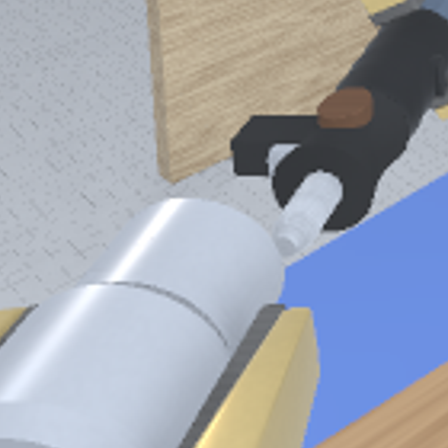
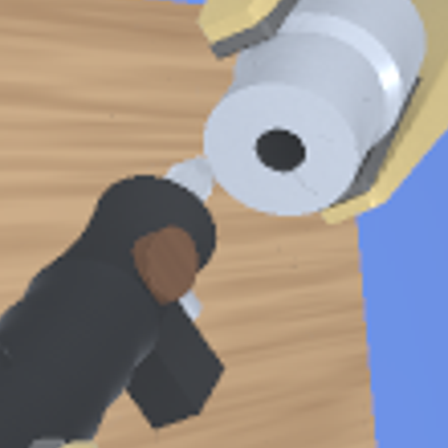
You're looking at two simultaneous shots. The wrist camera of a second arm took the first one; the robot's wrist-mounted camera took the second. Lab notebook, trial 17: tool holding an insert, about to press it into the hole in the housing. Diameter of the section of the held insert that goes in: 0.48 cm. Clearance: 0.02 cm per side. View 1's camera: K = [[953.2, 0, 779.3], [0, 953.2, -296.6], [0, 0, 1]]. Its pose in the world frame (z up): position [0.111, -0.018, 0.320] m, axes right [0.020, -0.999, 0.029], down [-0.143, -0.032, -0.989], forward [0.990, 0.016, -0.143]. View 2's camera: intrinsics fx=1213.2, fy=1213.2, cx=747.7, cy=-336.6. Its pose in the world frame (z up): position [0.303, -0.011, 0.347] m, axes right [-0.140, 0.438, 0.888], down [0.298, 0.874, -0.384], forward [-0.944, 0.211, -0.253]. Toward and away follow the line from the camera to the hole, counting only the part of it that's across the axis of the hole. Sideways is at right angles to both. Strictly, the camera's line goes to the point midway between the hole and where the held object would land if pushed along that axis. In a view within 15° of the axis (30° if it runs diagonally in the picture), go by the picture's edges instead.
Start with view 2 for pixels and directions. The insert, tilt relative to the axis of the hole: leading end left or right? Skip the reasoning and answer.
Right
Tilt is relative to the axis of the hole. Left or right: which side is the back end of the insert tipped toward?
Left
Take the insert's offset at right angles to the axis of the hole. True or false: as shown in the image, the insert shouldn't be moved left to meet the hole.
True
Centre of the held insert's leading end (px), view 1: [283, 247]
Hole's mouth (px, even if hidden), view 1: [200, 266]
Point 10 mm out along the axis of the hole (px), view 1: [252, 192]
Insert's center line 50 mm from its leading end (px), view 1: [445, 5]
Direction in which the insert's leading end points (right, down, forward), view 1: [-0.02, 0.23, -0.97]
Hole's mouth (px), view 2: [280, 150]
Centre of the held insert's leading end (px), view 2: [200, 167]
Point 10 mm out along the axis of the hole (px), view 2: [243, 214]
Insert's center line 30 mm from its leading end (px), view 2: [19, 411]
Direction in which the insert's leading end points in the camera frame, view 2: [0.06, -0.27, 0.96]
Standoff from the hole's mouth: 6.4 mm
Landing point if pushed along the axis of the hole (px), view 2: [226, 129]
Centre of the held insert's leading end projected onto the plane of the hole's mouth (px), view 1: [253, 297]
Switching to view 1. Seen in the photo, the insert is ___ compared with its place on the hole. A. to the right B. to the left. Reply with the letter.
A
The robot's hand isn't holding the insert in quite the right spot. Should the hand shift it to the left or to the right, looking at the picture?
It should shift it to the left.
